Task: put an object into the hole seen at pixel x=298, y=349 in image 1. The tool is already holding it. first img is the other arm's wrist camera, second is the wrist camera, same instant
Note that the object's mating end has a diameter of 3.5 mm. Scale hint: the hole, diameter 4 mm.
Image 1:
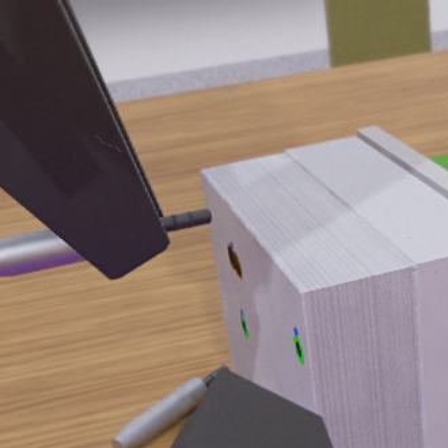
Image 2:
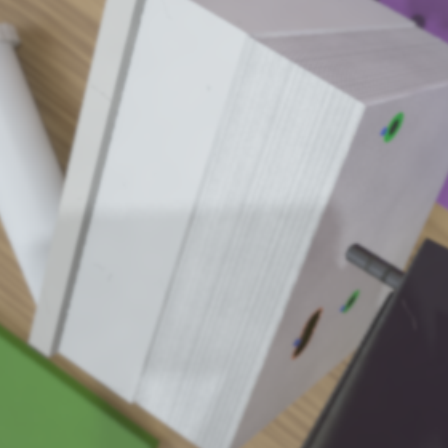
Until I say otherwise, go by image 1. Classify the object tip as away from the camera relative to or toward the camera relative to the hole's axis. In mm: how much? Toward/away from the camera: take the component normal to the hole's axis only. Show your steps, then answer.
Image 1: tip at [210, 215], hole at [298, 349]
Image 2: tip at [349, 250], hole at [393, 127]
Let g be the gap along the axis, d the offset away from image 1's camera, and s the offset downward in image 1
s ≈ -33.9 mm
In image 1 it looks 11.5 mm out along the axis: 0.97 g + 0.23 d + 0.02 s = 11.5
In image 2 it looks 22.1 mm across the axis (down is positive): 0.69 d - 0.73 s = 22.1
Solving: g = 13.5 mm, d = -3.8 mm
Answer: Toward, 3.8 mm
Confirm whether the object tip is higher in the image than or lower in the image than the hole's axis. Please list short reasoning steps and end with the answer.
Tip at [210, 215], hole at [298, 349]
Gap along the axis ≈ 13.3 mm
Pushed straight in, it lands at [267, 203]
Its miss has a component of 149.7 px up in the image
Scale that way ≈ 4.42 px/mm
Offset = 149.7 / 4.42 = 33.9 mm
Answer: Higher
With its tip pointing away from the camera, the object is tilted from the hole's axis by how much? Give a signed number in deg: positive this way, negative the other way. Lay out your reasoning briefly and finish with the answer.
If it were straight, the object would be seen about 80° from end-on
It's seen about 79° from end-on
Its tail end leans 80 - 79 = 1° toward the camera, so its tip points away from the camera
Answer: 1
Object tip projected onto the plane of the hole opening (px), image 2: [287, 211]
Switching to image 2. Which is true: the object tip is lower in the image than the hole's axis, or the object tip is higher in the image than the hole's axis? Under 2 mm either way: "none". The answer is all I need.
Lower
